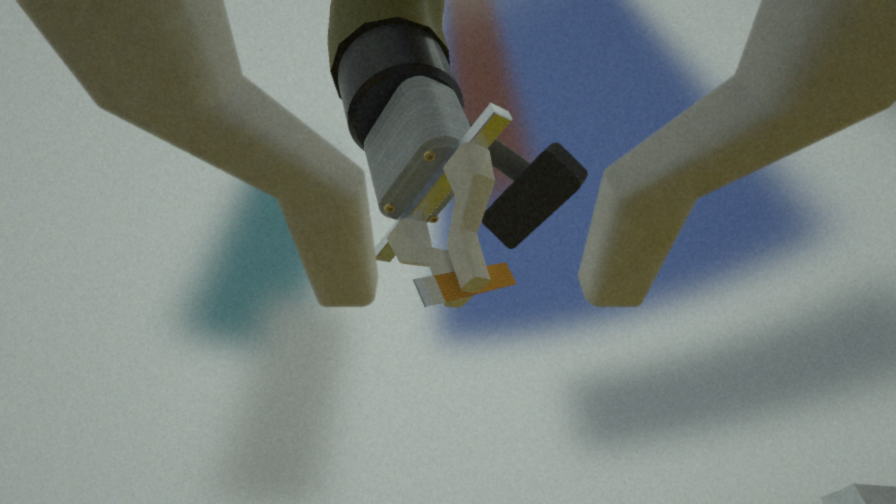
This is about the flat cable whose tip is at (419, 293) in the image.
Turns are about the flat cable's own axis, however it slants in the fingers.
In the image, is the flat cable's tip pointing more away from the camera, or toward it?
toward

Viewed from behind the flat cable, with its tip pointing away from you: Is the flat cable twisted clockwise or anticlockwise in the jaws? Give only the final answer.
anticlockwise
